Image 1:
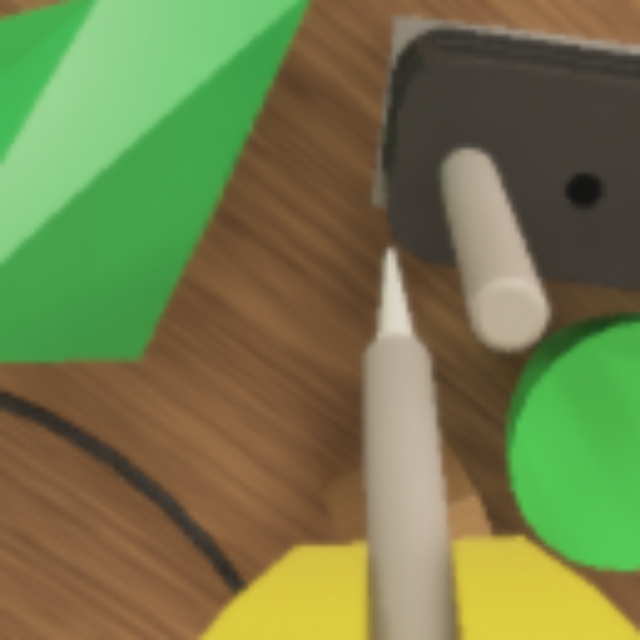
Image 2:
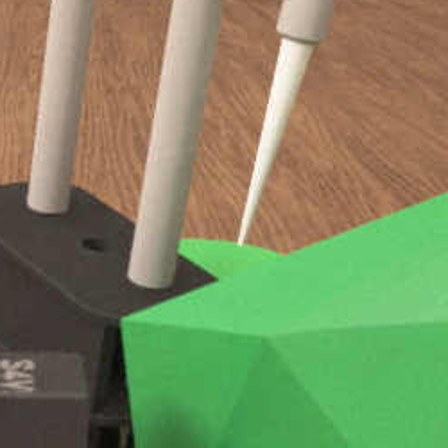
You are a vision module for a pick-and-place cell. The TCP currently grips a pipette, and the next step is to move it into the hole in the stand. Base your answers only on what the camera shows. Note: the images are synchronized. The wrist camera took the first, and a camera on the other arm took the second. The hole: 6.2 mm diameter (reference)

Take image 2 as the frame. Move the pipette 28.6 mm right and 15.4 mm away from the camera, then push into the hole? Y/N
No. That move goes the wrong way. Tilt the pipette's tail end 4.2 degrees left and 5.3 degrees toward the camera, pivoting on its tip. Move the pipette 28.6 mm left and 15.4 mm away from the camera. Then push it straight in.
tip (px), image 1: [390, 252]
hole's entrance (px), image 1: [584, 191]
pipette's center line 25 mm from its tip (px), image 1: [394, 316]
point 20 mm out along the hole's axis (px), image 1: [601, 219]
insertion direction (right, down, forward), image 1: [0.00, -0.42, 0.91]
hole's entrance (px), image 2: [95, 244]
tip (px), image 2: [240, 245]
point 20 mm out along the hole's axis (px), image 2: [109, 154]
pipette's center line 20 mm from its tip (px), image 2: [268, 146]
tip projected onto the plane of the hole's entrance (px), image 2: [229, 298]
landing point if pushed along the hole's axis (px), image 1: [388, 234]
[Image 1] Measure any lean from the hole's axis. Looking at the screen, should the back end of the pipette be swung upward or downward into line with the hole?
upward
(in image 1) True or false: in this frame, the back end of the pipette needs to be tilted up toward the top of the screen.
True
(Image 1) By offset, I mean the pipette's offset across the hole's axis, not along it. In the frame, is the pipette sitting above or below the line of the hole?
Below
